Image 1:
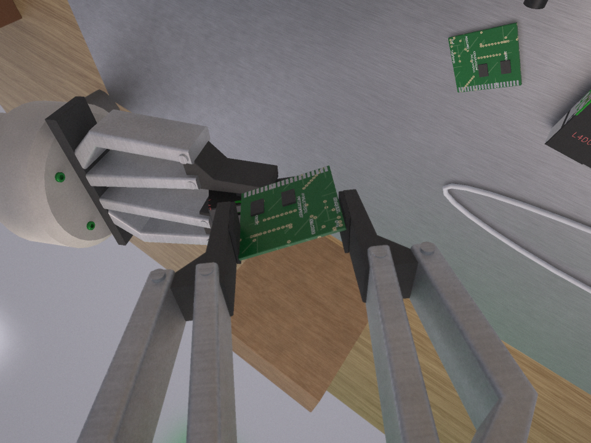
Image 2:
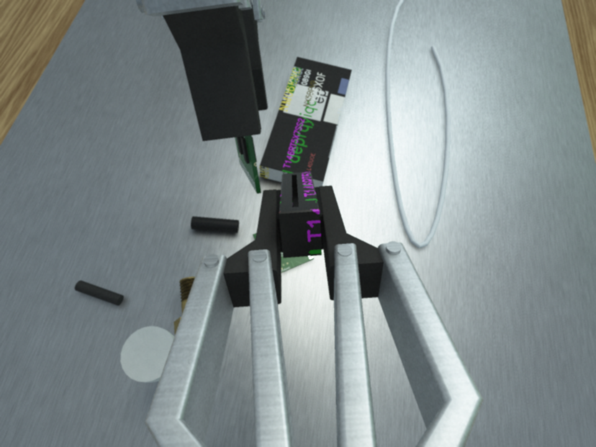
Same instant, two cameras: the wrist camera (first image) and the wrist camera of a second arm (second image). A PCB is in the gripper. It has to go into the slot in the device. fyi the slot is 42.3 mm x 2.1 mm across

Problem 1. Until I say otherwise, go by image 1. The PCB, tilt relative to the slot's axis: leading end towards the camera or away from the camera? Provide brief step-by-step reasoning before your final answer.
If it were straight, the PCB would be seen about 39° from end-on
It's seen about 36° from end-on
Its tail end leans 39 - 36 = 3° towards the camera, so its leading end points away from the camera
Final answer: Away

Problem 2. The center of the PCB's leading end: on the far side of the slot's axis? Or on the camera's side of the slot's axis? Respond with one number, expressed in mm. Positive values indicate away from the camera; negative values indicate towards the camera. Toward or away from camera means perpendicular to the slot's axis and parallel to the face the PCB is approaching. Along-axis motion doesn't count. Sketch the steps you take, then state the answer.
Image 1: leading end at (285, 180), slot at (262, 210)
Image 2: leading end at (249, 177), slot at (294, 188)
Let g be the gap along the axis, d the offset away from image 1's camera, and s the offset to the right in image 1
s ≈ 12.7 mm
In image 1 it looks -11.7 mm out along the axis: 0.67 g + 0.74 d - 0.04 s = -11.7
In image 2 it looks 6.0 mm out along the axis: 0.96 g + 0.01 d + 0.28 s = 6.0
Solving: g = 2.7 mm, d = -17.6 mm
Final answer: -17.6

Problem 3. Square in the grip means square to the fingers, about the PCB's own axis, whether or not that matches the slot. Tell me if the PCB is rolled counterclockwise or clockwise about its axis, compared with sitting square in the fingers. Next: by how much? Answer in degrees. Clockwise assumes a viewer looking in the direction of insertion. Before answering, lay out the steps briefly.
Across its leading end, its midline runs from (242, 194) to (329, 166)
Square in the fingers, that would run from (239, 185) to (330, 176)
So it's rolled about 15° counterclockwise
Final answer: 15° counterclockwise

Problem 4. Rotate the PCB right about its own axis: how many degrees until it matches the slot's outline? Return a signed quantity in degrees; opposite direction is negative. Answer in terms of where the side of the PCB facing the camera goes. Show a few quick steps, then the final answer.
Across its leading end, its midline runs from (242, 194) to (329, 166)
Matched to the slot, that would run from (239, 185) to (330, 176)
So it's rolled about 15° left
Final answer: 15

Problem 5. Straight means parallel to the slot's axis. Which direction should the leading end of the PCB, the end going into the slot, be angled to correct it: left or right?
left

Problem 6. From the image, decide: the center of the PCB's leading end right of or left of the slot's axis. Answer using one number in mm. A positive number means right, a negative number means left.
12.7
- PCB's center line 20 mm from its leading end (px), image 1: (287, 209)
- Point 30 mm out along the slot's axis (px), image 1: (268, 256)
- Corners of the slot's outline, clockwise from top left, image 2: (291, 174), (296, 174), (298, 206), (292, 207)
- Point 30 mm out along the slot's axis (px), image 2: (288, 105)
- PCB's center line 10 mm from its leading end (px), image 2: (244, 152)
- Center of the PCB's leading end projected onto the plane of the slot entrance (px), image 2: (250, 183)
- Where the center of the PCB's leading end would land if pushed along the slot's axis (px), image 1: (284, 177)

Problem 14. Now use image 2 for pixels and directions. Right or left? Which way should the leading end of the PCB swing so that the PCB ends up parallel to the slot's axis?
Left

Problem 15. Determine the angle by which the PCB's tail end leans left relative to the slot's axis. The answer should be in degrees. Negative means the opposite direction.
3
